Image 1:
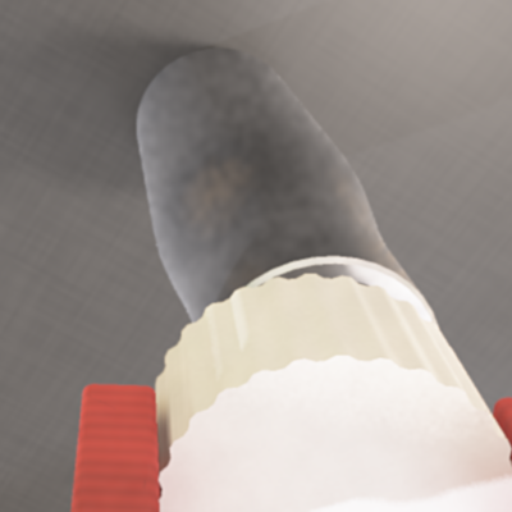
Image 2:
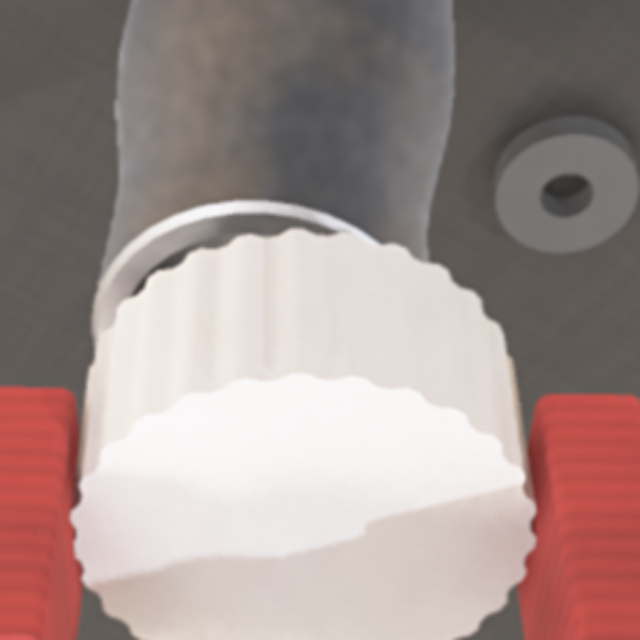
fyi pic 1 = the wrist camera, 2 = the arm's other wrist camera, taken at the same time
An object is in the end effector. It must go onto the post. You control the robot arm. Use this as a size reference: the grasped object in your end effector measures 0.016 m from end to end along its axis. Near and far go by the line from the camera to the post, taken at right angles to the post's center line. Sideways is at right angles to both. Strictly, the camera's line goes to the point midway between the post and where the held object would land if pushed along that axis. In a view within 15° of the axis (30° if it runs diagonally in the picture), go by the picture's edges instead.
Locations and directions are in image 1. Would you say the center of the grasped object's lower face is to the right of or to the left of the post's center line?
left
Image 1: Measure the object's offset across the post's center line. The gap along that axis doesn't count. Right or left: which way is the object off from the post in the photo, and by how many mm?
Left, 4.1 mm
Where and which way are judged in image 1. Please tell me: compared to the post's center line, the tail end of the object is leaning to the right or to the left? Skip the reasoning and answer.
left
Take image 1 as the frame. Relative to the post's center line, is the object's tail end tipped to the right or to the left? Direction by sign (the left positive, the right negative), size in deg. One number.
3
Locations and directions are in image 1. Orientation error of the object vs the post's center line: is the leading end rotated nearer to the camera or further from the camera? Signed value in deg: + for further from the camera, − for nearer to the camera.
1
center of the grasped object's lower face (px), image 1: [305, 408]
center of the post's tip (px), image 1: [322, 364]
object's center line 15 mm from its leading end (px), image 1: [331, 498]
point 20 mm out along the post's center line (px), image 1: [371, 472]
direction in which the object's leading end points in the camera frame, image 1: [0.07, -0.32, 0.94]
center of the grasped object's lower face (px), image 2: [300, 403]
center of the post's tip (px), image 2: [259, 346]
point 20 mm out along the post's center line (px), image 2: [242, 507]
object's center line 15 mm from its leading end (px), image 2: [302, 532]
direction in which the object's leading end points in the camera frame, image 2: [0.01, -0.75, 0.66]
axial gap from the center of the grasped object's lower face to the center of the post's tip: 8.0 mm
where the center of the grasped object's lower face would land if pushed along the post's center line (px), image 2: [304, 342]
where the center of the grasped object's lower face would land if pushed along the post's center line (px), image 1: [290, 370]
